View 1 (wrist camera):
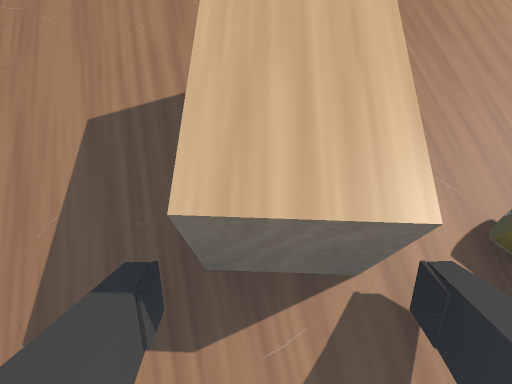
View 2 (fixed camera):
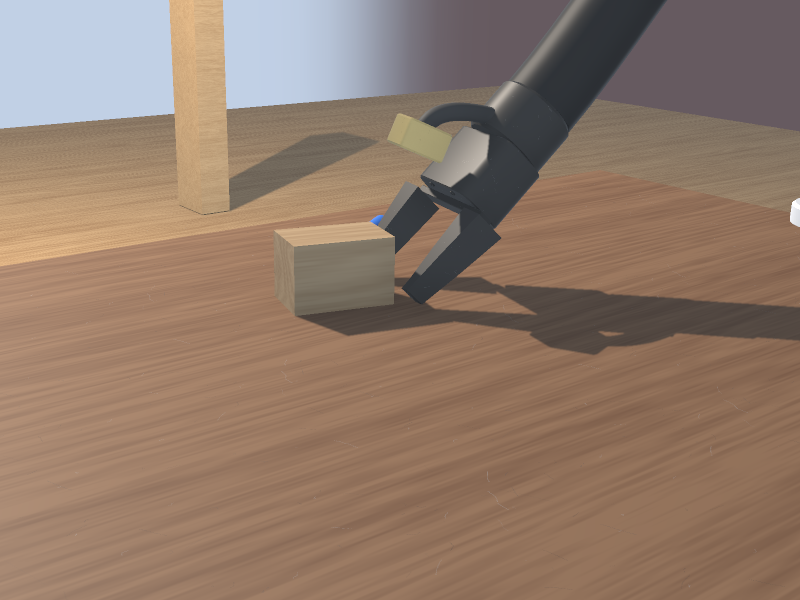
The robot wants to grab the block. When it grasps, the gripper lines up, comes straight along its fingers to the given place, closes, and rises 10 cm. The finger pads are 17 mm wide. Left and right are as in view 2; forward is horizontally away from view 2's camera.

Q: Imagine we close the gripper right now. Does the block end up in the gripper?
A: No
